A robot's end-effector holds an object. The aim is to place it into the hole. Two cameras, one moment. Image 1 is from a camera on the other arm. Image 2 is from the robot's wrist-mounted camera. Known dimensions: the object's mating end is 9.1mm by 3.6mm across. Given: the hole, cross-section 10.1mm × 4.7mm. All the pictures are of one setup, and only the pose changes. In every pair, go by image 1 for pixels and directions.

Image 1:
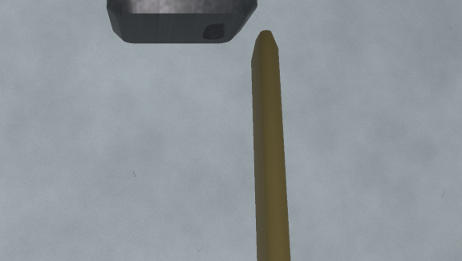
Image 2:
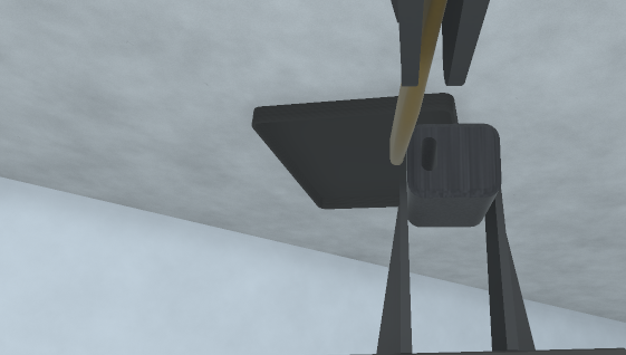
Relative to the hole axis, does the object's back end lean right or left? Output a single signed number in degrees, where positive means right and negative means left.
-1.7

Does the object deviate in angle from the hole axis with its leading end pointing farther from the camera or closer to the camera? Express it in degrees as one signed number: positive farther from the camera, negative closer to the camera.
9.8

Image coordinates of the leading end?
(263, 36)

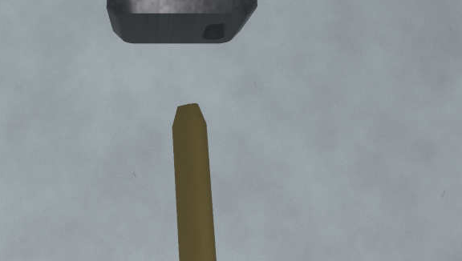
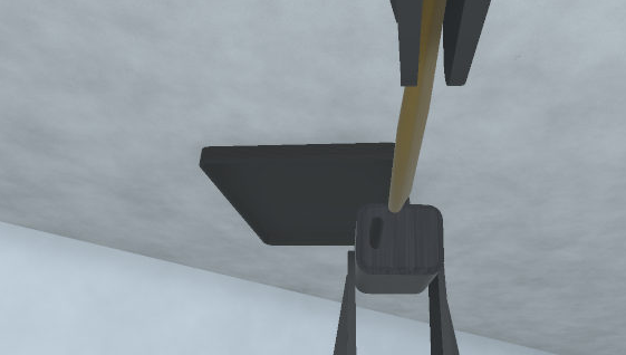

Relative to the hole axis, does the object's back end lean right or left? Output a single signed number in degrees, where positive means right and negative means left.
2.3

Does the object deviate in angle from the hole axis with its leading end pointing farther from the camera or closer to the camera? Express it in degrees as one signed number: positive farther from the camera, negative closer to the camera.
-0.3

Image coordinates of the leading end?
(187, 105)

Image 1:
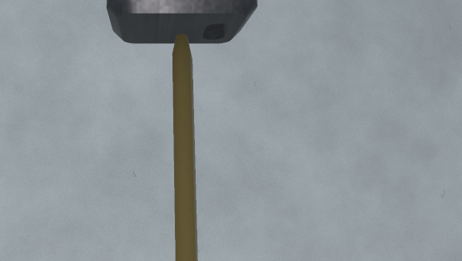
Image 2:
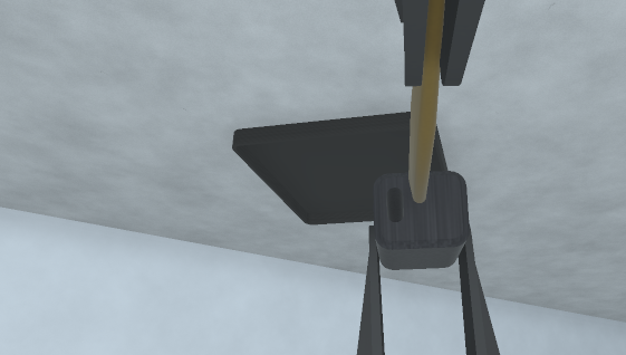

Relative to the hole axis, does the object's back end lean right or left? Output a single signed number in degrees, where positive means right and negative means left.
0.1

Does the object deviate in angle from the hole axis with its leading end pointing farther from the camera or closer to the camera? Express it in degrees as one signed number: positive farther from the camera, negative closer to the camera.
-0.1

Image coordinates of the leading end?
(182, 38)

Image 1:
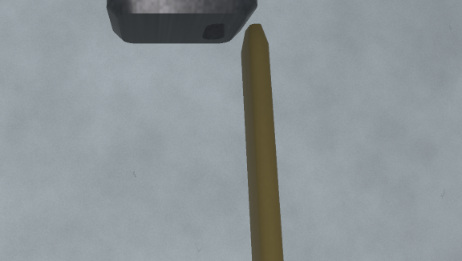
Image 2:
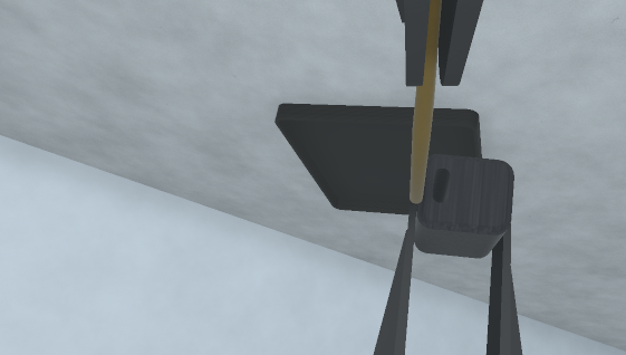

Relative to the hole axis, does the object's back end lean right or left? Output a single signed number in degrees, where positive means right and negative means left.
0.0

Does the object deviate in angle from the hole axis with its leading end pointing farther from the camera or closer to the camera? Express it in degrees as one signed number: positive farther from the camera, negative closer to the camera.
0.0

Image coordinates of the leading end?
(252, 28)
